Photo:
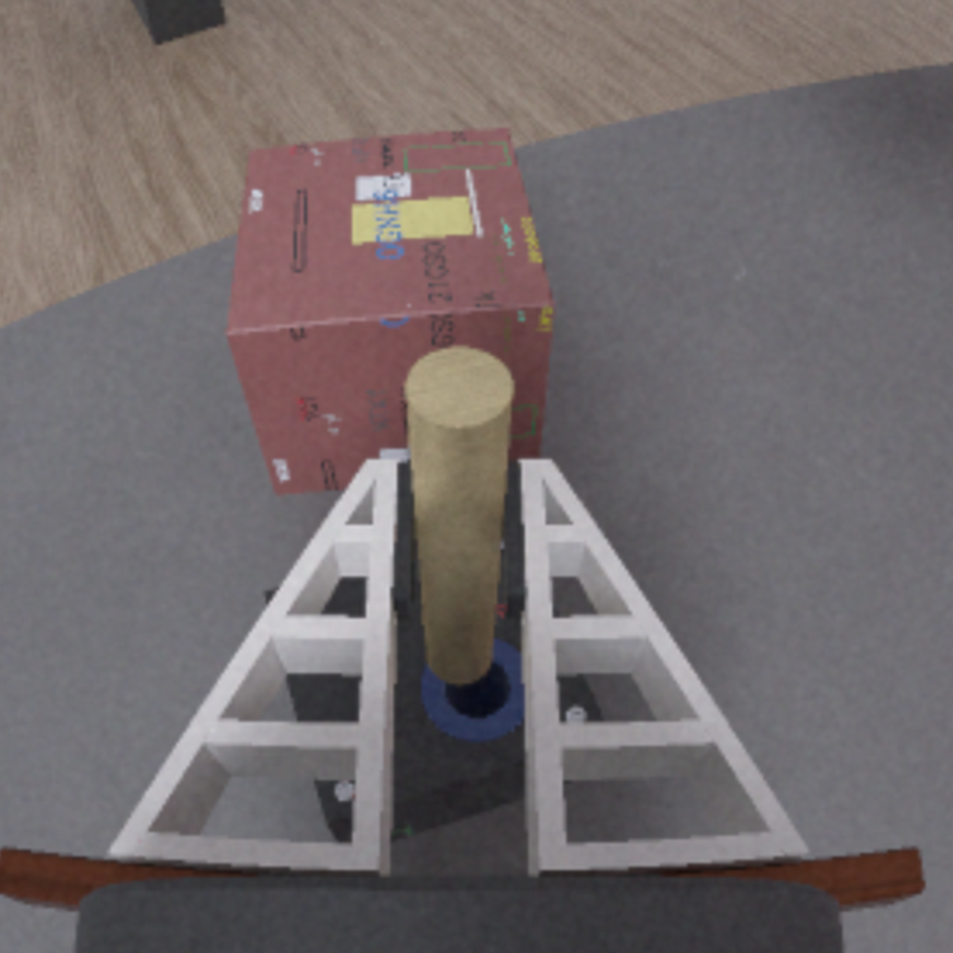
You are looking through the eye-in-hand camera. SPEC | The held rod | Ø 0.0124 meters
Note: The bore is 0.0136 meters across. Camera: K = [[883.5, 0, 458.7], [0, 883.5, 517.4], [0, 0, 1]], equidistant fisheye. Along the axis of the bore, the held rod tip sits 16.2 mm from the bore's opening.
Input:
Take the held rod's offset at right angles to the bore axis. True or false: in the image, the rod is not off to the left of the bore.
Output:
False
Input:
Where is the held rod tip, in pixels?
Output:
[459, 654]
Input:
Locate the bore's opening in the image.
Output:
[477, 686]
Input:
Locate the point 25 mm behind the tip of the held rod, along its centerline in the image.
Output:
[459, 591]
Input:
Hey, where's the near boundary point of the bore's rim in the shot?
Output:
[477, 717]
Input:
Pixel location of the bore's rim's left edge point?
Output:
[444, 686]
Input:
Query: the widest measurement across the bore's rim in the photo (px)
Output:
66
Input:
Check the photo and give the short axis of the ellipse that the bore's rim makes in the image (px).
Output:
61
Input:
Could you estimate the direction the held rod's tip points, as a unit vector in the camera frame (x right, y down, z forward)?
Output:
[0.00, 0.54, 0.84]
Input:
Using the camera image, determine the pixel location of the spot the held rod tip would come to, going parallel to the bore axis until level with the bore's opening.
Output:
[460, 686]
